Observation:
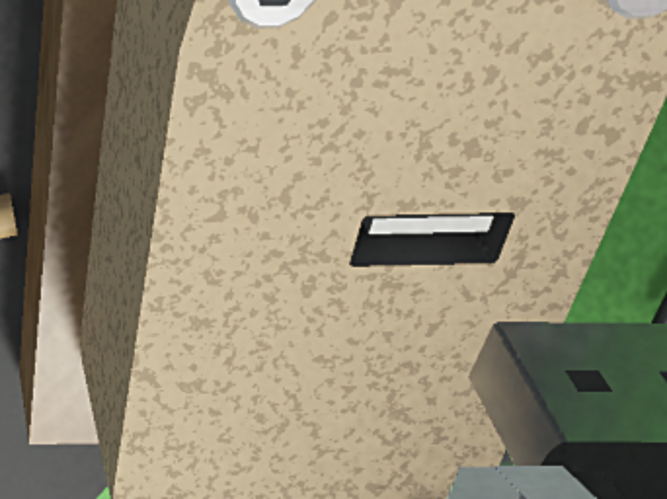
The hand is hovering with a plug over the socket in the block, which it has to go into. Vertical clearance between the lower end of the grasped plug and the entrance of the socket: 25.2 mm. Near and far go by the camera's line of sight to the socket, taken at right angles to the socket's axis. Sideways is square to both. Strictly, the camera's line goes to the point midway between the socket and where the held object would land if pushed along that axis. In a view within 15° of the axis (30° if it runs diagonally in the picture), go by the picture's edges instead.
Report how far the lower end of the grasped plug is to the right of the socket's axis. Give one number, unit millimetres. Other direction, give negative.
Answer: 3.4
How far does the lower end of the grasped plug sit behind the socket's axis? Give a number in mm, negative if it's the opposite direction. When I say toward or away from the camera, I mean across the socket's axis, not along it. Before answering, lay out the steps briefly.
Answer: Tip at x=577, y=349, socket at x=431, y=240
Gap along the axis ≈ 25.2 mm
Pushed straight in, it lands at x=433, y=158
Its miss has a component of 66.4 px toward the viewer
Scale that way ≈ 10.09 px/mm
Offset = 66.4 / 10.09 = 6.6 mm
Answer: -6.6
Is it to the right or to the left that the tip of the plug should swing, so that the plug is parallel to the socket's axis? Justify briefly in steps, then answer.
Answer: Tip at x=577, y=349
10 mm back along its center line: x=650, y=463
If it were straight, that would be at x=658, y=457
The difference has a component of 9.6 px to the left
At about 21.21 px/mm, that's 9.6 / 21.21 = 0.5 mm
Its rear end leans asin(0.5 / 10) = 3° that way, so its tip points to the right
Answer: left
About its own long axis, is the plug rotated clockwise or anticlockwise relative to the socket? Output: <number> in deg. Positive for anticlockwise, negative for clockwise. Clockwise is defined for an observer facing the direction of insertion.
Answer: -1
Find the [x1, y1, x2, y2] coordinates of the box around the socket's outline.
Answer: [348, 212, 517, 267]
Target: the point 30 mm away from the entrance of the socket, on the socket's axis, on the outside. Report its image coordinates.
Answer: x=598, y=489
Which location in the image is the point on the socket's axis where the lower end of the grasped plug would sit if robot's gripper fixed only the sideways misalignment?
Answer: x=564, y=439
